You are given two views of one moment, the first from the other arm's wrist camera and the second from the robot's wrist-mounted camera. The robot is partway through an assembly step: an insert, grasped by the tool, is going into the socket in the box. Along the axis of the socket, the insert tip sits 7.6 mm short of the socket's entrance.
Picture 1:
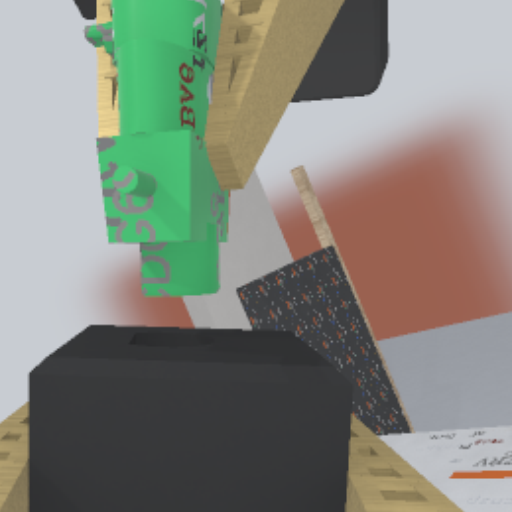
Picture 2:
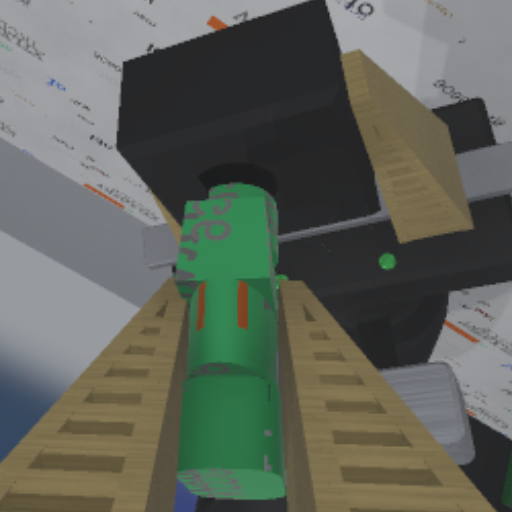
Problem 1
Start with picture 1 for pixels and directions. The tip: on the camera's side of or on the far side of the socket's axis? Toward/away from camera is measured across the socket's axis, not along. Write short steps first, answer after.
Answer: Picture 1: tip at x=176, y=293, socket at x=164, y=339
Picture 2: tip at x=236, y=205, socket at x=235, y=189
Let g be the gap along the axis, d the offset away from picture 1's camera, and s the offset to the right in picture 1
s ≈ 1.9 mm
In picture 1 it looks 8.2 mm out along the axis: 0.99 g + 0.14 d = 8.2
In picture 2 it looks 3.2 mm out along the axis: 0.81 g - 0.55 d - 0.2 s = 3.2
Solving: g = 7.6 mm, d = 4.7 mm
So: far side
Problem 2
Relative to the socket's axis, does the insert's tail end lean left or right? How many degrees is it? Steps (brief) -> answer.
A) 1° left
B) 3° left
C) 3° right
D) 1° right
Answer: Tip at x=176, y=293
30 mm back along its center line: x=172, y=119
If it were straight, that would be at x=181, y=119
The difference has a component of 9.0 px left
At about 5.81 px/mm, that's 9.0 / 5.81 = 1.5 mm
Its tail end leans asin(1.5 / 30) = 3° that way, so its tip points right
So: B
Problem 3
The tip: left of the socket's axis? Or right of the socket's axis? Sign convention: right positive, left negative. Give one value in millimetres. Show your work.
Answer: Tip at x=176, y=293, socket at x=164, y=339
Gap along the axis ≈ 7.6 mm
Pushed straight in, it lands at x=175, y=335
Its miss has a component of 10.7 px right
Scale that way ≈ 5.7 px/mm
Offset = 10.7 / 5.7 = 1.9 mm
So: 1.9
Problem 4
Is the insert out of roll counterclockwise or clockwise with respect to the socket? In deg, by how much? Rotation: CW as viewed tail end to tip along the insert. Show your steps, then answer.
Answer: Across its tip, its midline runs from x=145, y=293 to x=208, y=292
Matched to the socket, that would run from x=143, y=293 to x=208, y=292
So it's rolled about 13° clockwise
So: 13° clockwise
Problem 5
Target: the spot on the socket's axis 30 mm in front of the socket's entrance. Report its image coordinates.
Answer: x=168, y=160
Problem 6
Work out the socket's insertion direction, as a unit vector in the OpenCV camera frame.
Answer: [-0.02, 0.99, 0.12]
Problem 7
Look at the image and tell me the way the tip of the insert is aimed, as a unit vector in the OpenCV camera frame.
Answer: [0.03, 0.99, 0.11]
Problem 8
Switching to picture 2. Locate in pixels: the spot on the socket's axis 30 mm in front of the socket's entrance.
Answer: x=241, y=324
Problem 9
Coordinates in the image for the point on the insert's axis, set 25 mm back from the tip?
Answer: x=235, y=326
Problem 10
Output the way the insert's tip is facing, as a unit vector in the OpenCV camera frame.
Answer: [0.04, -0.84, 0.54]
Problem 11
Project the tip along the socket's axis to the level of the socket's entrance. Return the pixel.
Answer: x=234, y=173
